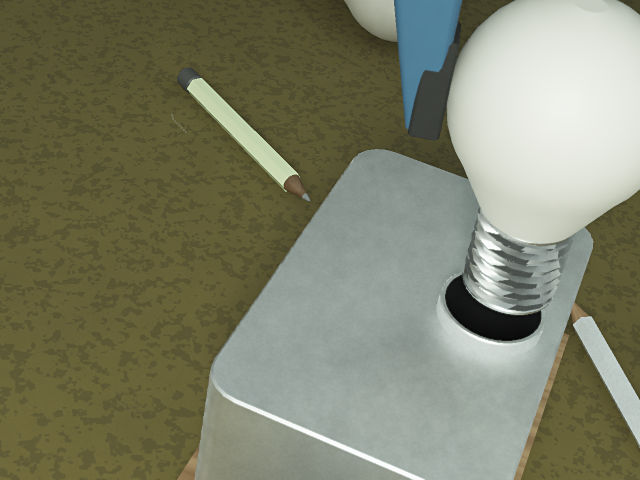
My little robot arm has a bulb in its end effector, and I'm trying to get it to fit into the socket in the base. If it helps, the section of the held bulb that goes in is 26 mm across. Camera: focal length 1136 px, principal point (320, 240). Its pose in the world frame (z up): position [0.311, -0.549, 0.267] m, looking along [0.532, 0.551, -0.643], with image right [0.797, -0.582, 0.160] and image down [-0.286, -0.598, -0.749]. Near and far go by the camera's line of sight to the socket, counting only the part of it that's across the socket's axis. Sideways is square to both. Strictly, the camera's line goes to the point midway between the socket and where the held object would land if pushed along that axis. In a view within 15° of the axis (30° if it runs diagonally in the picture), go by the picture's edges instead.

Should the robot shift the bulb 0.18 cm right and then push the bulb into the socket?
No. That move goes the wrong way. Tilt the bulb's back end 3 degrees right, pivoting on its bottom. Move the bulb 0.18 cm left. Then push it straight in.
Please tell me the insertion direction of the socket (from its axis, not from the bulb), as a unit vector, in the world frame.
[0.00, 0.00, -1.00]
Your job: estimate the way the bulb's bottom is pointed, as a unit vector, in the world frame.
[0.03, -0.04, -1.00]
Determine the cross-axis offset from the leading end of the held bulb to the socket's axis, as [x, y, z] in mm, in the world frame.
[-1.1, 1.4, 0.0]
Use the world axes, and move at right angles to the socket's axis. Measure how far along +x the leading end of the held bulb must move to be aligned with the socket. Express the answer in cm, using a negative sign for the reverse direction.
-0.11
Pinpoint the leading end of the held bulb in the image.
(507, 284)
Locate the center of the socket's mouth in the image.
(493, 305)
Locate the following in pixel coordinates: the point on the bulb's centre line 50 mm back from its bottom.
(552, 133)
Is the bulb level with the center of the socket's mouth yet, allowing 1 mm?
no
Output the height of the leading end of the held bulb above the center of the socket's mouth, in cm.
0.85 cm
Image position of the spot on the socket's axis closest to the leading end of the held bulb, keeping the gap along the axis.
(501, 283)
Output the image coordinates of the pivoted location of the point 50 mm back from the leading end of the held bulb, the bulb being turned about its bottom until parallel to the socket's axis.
(562, 136)
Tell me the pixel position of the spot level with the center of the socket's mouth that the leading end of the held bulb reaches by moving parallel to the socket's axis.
(499, 307)
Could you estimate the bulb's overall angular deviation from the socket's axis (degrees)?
3 degrees
